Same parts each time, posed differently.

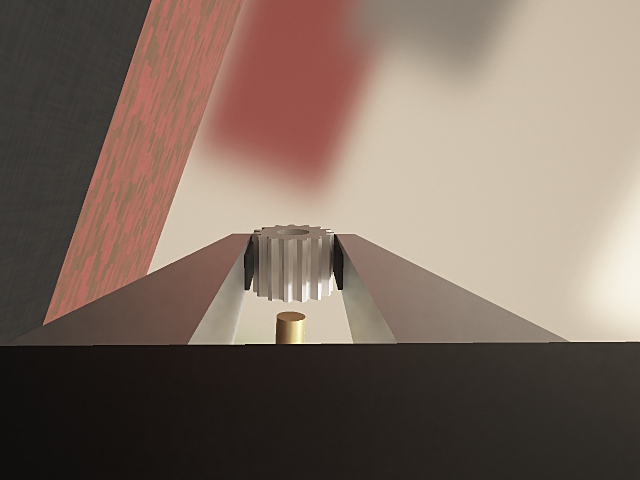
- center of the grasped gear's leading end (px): (293, 289)
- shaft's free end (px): (291, 316)
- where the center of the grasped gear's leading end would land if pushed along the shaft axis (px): (292, 312)
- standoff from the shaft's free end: 8 mm

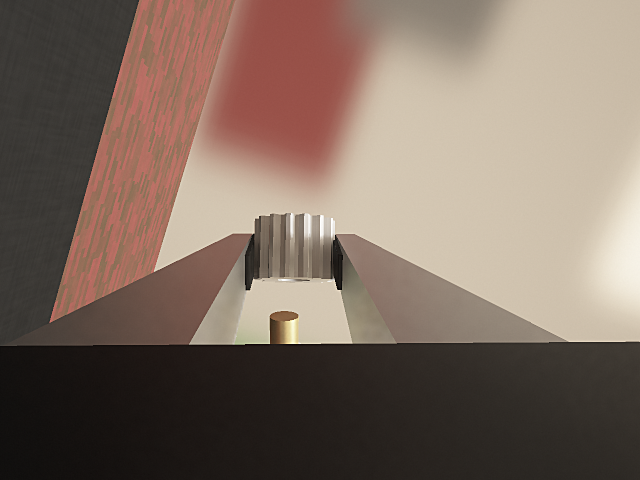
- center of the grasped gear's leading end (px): (293, 280)
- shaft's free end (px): (284, 316)
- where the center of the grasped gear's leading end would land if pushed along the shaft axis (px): (293, 315)
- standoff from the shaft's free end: 13 mm

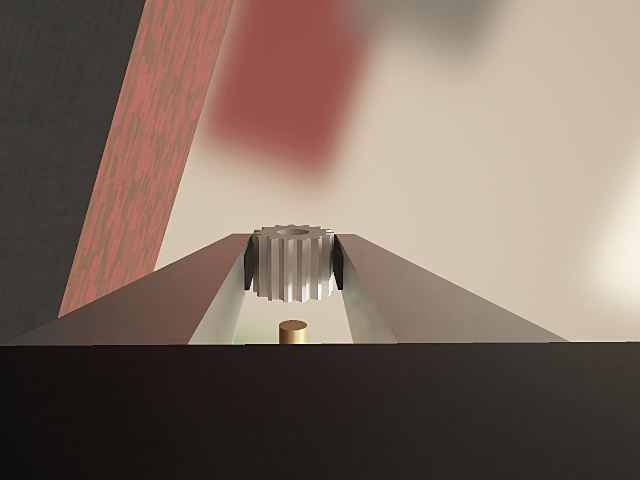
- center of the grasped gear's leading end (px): (293, 289)
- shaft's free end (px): (293, 325)
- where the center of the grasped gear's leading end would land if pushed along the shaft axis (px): (293, 325)
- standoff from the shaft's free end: 13 mm

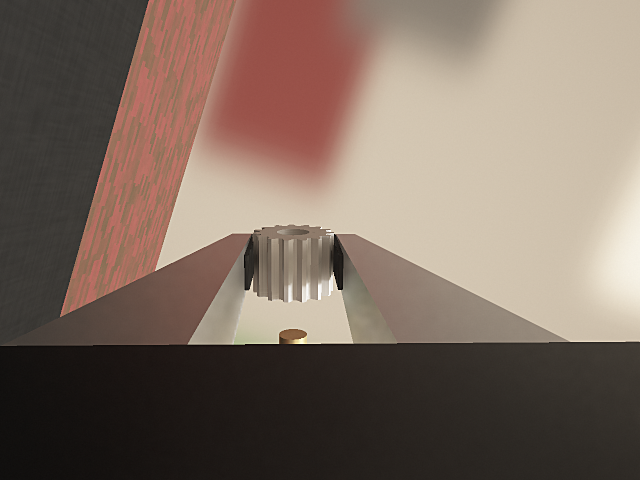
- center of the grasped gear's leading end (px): (293, 289)
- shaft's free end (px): (293, 334)
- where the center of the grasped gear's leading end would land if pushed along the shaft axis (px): (293, 334)
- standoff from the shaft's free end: 17 mm

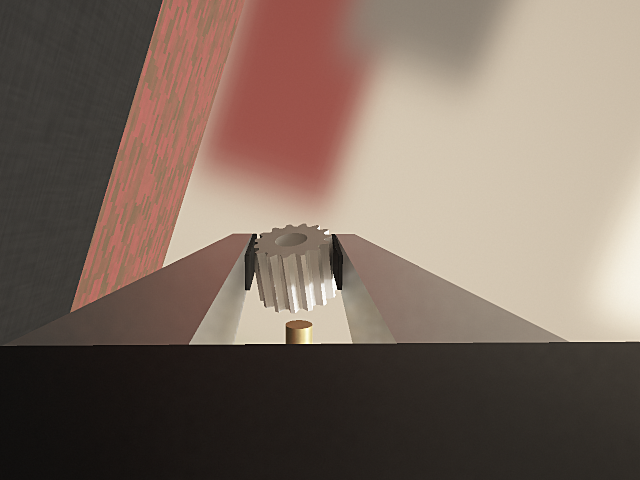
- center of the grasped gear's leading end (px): (298, 292)
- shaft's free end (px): (299, 324)
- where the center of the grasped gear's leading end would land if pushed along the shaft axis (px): (298, 330)
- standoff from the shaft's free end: 15 mm

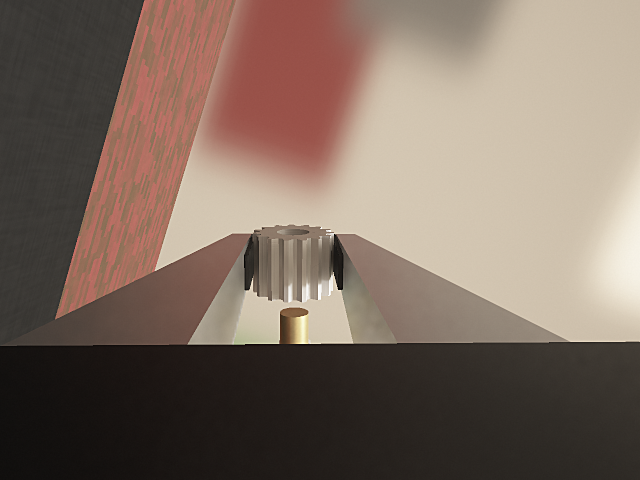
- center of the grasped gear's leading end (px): (293, 289)
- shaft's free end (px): (294, 312)
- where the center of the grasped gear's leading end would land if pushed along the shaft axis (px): (293, 310)
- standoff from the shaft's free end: 8 mm

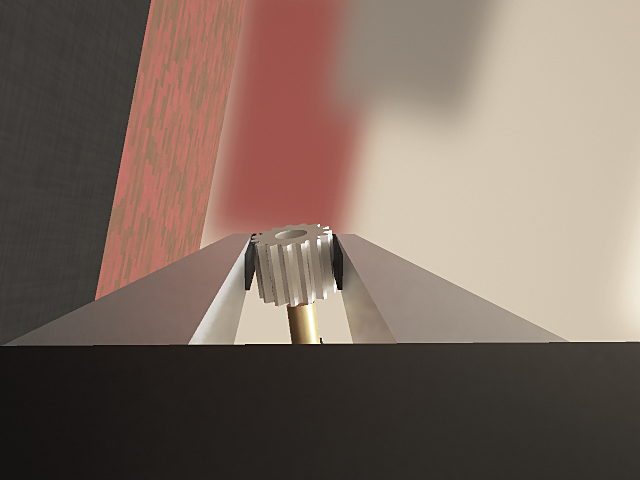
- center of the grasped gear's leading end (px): (298, 290)
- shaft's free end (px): (300, 303)
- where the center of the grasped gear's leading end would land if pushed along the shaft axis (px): (300, 303)
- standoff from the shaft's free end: 5 mm

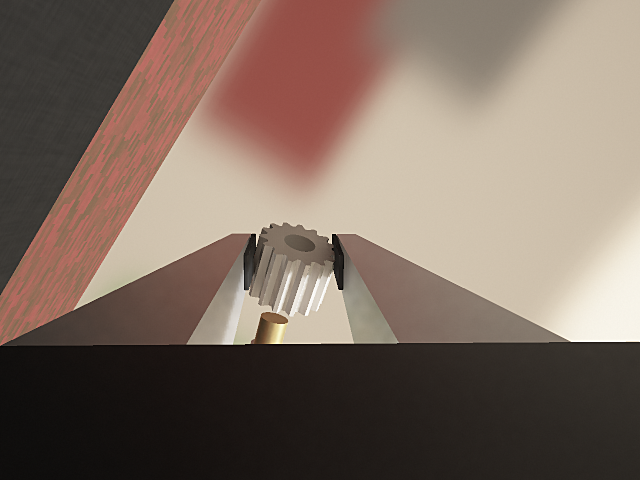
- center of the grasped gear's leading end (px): (284, 291)
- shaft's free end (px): (274, 317)
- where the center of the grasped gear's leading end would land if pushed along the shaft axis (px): (277, 317)
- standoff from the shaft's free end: 10 mm
